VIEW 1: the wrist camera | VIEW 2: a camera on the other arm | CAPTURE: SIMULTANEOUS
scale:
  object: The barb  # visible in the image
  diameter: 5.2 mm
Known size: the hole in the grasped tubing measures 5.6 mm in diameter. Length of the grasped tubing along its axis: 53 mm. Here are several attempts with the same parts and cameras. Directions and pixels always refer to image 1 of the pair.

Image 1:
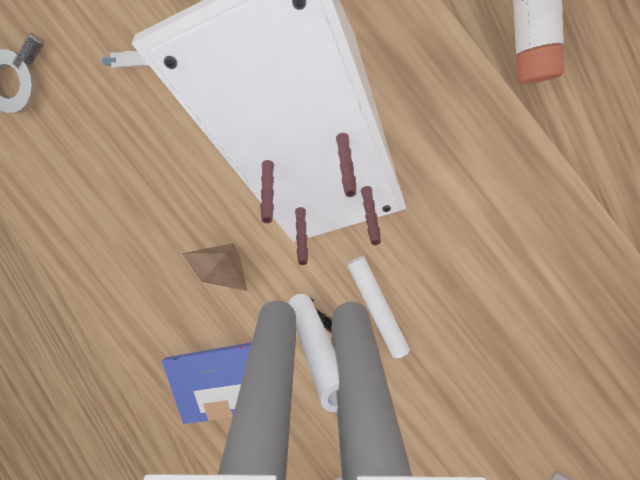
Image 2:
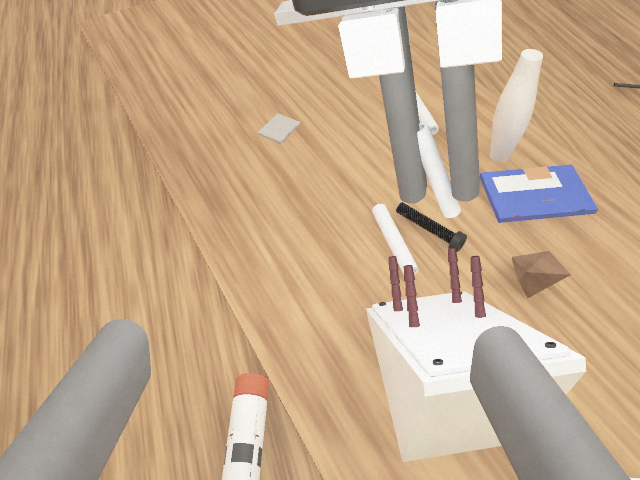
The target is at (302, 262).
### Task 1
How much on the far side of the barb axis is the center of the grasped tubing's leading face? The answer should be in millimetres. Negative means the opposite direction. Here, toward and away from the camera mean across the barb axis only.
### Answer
0.6

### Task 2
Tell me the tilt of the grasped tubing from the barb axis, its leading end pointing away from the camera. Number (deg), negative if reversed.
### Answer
33.6

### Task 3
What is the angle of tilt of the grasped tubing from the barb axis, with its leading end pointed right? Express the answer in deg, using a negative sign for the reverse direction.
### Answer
-10.2

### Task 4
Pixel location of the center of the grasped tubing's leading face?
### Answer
(300, 304)

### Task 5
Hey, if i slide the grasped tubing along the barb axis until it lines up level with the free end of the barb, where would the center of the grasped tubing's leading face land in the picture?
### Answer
(298, 263)

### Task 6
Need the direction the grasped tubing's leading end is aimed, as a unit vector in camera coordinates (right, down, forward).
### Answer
[-0.24, -0.33, 0.92]

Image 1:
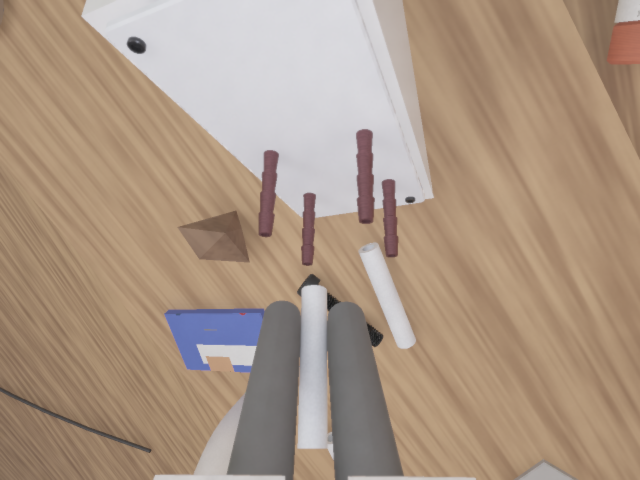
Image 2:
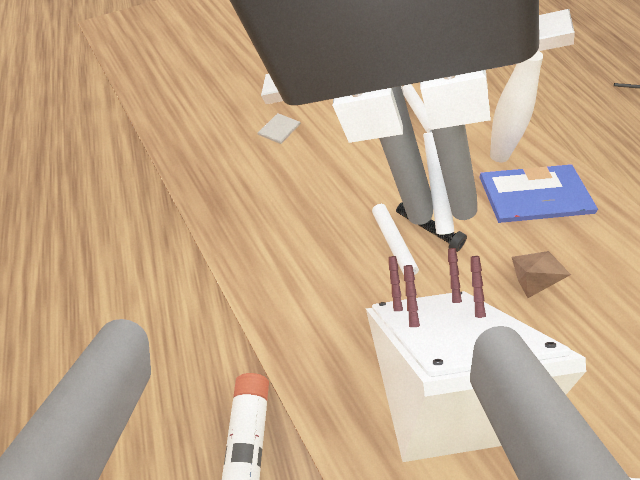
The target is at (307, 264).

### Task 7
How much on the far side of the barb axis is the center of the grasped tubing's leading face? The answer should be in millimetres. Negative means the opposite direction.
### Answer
4.2

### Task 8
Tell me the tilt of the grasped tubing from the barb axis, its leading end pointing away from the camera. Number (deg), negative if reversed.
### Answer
6.6

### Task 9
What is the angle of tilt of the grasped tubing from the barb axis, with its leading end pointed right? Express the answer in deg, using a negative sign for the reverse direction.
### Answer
-0.9

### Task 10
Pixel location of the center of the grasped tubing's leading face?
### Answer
(314, 289)

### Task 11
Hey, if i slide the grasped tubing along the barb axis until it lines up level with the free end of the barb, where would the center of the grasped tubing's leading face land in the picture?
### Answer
(314, 267)

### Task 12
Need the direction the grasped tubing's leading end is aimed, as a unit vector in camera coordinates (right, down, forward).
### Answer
[0.01, -0.89, 0.46]

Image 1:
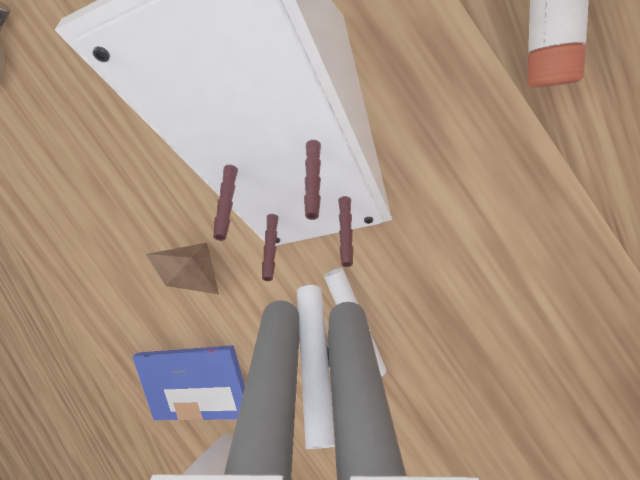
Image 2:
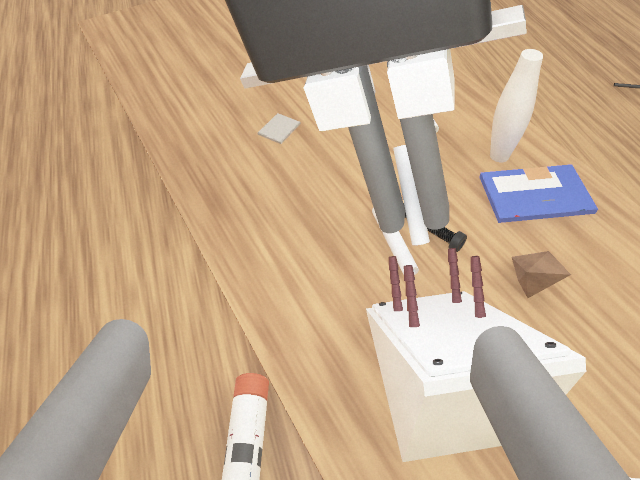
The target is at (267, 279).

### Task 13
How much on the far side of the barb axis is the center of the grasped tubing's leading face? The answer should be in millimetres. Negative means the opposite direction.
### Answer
0.3

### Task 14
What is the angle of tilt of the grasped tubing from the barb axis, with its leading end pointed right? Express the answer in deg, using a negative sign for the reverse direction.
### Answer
-5.0

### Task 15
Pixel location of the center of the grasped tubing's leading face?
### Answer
(309, 290)

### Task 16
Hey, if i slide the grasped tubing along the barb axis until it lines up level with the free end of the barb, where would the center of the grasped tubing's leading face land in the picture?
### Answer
(309, 281)

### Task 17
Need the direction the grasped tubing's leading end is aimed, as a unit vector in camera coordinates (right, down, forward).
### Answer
[-0.08, -0.85, 0.53]

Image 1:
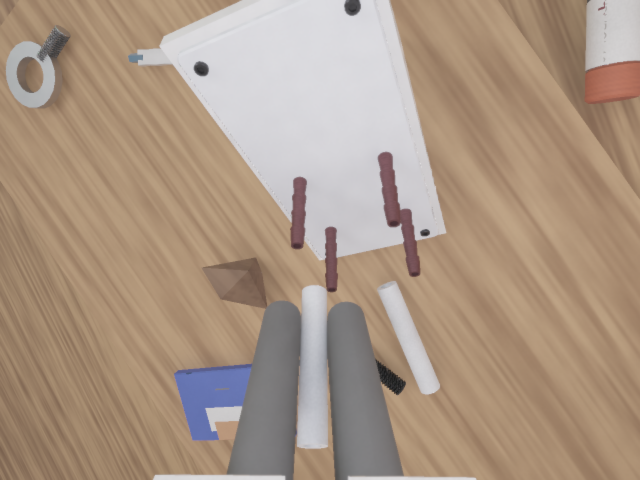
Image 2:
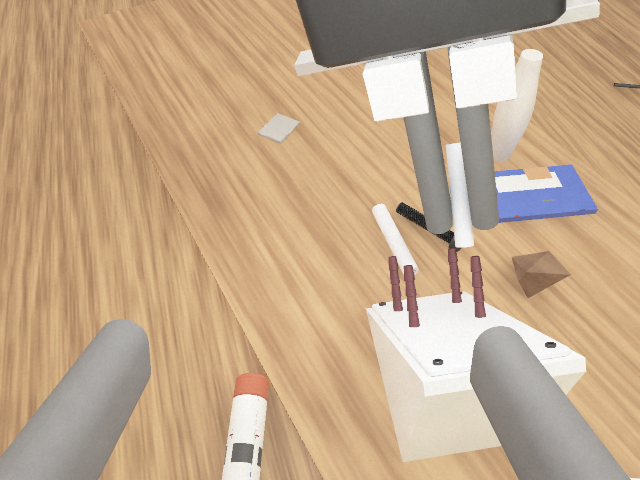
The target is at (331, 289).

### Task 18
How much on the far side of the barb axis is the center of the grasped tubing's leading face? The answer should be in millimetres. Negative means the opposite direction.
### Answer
-0.9

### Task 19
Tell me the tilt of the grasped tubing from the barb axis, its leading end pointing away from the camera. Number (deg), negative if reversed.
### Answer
0.0

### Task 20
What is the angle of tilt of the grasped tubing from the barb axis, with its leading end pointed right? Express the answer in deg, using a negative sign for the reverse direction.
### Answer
0.0

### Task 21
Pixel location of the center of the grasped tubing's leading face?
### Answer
(314, 290)

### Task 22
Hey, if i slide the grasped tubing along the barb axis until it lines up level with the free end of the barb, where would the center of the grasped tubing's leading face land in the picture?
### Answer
(314, 288)

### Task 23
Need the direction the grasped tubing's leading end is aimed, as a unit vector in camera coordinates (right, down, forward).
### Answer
[0.00, -0.81, 0.59]

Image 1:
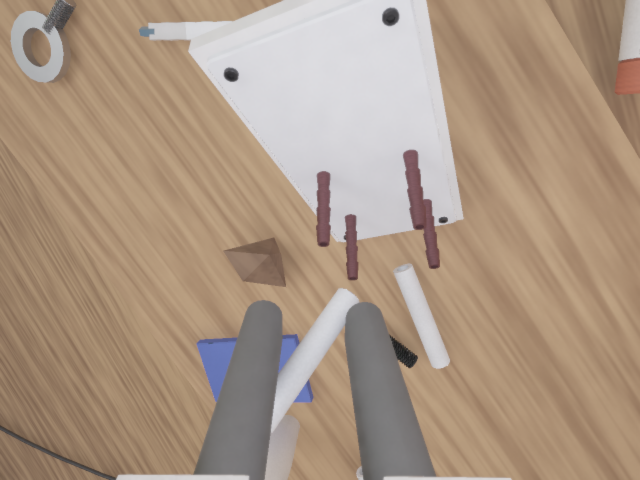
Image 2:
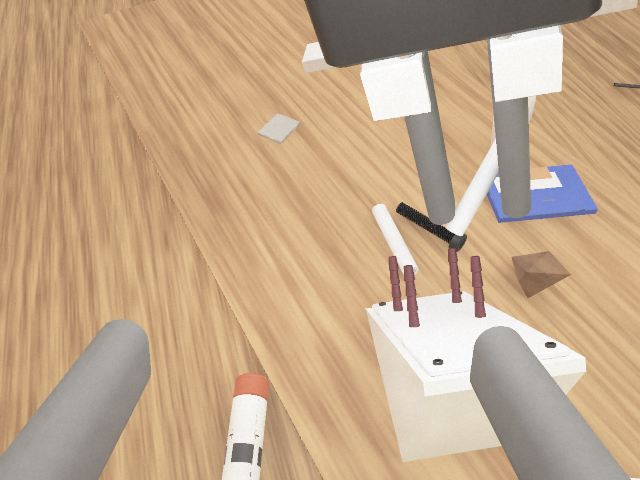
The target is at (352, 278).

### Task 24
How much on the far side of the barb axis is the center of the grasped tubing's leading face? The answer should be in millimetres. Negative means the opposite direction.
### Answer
-6.2

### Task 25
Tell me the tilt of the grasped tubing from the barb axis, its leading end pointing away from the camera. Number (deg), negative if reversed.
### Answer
4.1

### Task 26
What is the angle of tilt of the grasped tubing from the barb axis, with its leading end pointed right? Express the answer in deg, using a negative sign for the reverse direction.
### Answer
33.9

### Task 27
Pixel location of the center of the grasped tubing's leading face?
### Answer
(349, 295)

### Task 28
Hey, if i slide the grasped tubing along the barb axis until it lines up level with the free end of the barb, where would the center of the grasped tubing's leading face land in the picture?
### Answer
(348, 272)

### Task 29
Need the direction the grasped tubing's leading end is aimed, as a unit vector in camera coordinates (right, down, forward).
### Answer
[0.57, -0.72, 0.40]
